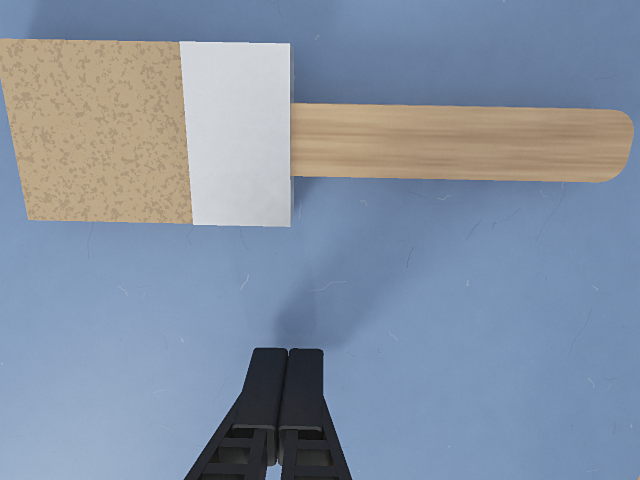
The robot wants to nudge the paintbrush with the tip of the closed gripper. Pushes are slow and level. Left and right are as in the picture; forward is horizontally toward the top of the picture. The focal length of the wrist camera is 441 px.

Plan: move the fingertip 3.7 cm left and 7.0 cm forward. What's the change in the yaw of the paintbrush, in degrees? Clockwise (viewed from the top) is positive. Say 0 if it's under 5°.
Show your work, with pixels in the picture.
The push goes from (288, 364) to (144, 134).
In the picture, it goes mostly up.
The center of mass is at (268, 137).
The push's line passes left of the center of mass.
Pushing up, left of the center of mass, turns it clockwise.
Answer: 19

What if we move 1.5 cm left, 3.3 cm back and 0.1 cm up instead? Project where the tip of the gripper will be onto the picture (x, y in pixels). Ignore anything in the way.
(245, 450)

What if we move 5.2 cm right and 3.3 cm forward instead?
(466, 267)
